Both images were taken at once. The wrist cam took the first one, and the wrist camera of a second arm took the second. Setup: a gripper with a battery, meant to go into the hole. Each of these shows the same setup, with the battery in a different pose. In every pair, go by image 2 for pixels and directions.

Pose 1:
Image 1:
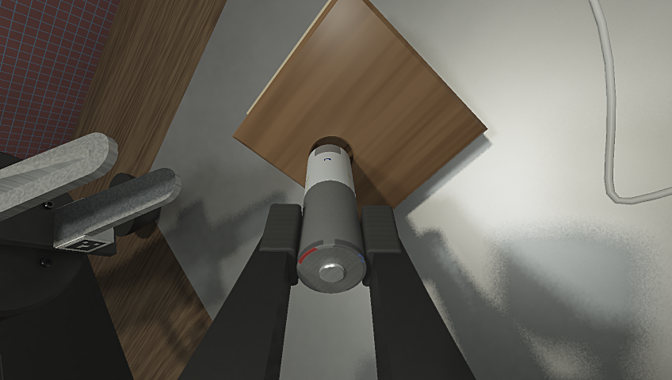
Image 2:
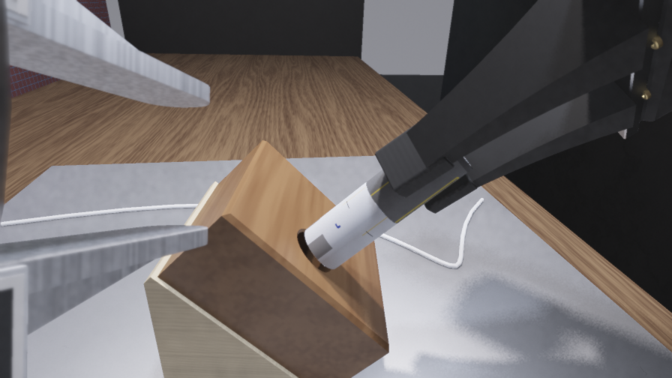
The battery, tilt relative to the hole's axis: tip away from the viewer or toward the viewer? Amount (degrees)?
toward, 1.0°
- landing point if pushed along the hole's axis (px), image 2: [315, 252]

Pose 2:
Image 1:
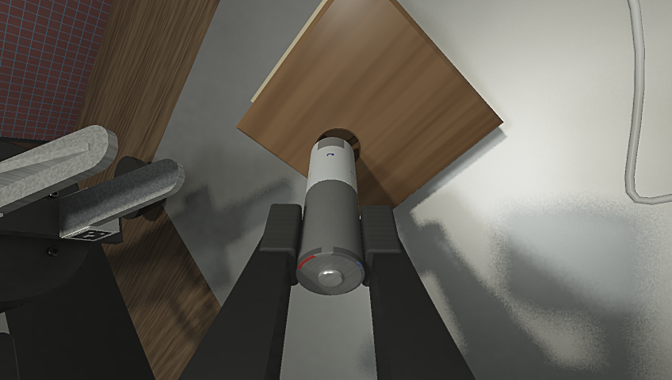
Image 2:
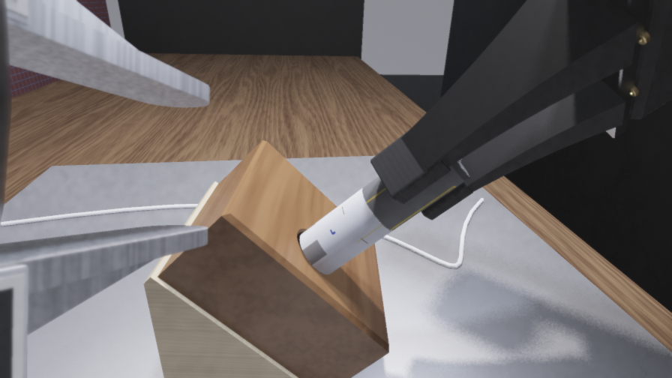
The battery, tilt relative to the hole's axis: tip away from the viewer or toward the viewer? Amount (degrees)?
0.0°
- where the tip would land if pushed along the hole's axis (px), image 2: [314, 254]

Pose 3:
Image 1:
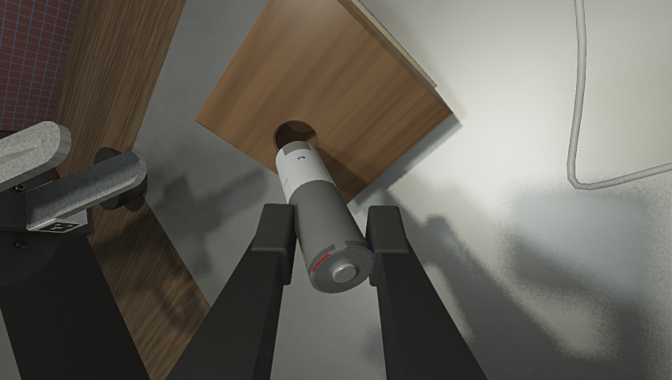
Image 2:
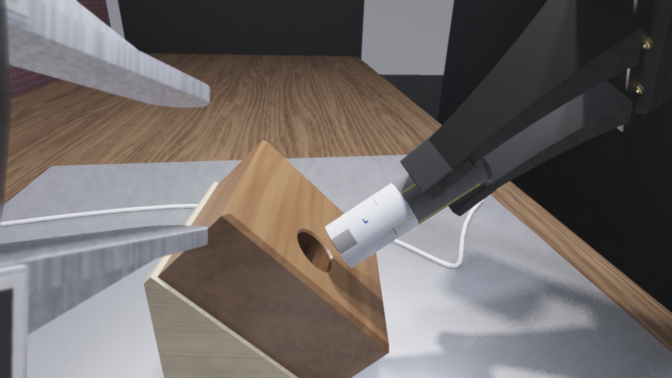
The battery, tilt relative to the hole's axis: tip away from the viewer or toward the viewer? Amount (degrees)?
toward, 16.5°
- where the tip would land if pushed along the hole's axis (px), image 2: [322, 259]
